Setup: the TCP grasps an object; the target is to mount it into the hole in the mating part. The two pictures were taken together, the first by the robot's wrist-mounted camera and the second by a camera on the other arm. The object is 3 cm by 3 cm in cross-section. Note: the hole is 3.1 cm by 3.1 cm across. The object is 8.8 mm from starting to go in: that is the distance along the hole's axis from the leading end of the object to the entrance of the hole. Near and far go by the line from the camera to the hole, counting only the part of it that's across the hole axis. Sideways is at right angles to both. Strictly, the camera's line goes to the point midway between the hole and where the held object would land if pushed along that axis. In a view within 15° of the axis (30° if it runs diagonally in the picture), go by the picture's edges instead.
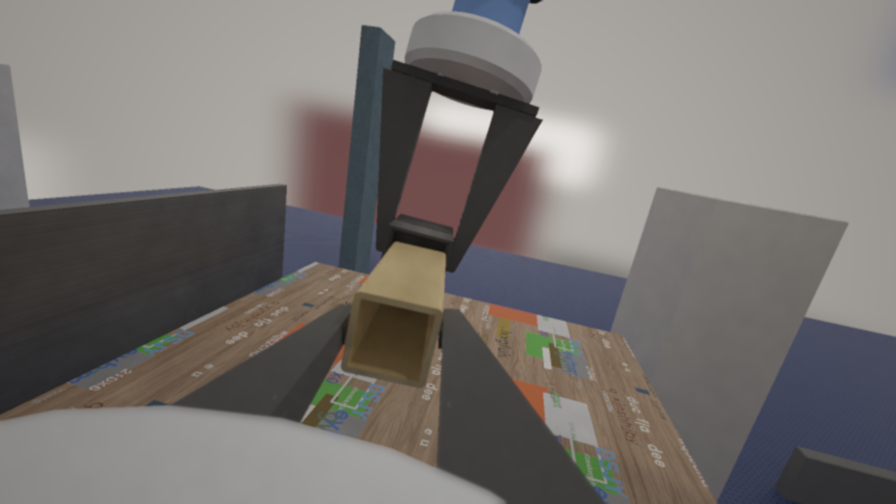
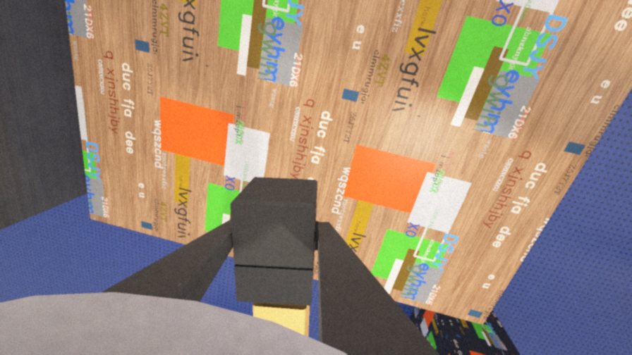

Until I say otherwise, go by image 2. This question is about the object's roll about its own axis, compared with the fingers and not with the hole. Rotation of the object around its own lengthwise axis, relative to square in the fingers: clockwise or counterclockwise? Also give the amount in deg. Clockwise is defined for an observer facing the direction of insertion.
clockwise, 11°
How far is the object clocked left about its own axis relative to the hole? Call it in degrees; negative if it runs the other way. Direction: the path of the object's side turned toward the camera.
1
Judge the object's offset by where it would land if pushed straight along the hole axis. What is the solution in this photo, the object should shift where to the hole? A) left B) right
A
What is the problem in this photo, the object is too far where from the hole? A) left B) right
B
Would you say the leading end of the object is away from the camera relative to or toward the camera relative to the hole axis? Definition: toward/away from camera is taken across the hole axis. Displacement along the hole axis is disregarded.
away
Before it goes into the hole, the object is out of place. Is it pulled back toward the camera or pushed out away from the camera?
Pushed out
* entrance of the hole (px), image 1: (413, 264)
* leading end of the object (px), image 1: (414, 272)
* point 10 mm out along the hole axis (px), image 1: (411, 269)
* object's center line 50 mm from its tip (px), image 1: (403, 304)
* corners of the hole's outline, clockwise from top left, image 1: (393, 232), (446, 246), (432, 295), (381, 282)
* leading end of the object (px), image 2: (283, 288)
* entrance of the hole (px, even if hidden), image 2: (280, 278)
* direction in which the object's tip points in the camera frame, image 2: [0.04, -0.96, -0.29]
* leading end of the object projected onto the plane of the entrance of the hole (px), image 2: (283, 276)
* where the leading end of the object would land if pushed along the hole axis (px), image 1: (415, 268)
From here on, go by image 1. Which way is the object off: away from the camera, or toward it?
away
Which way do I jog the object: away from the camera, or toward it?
toward
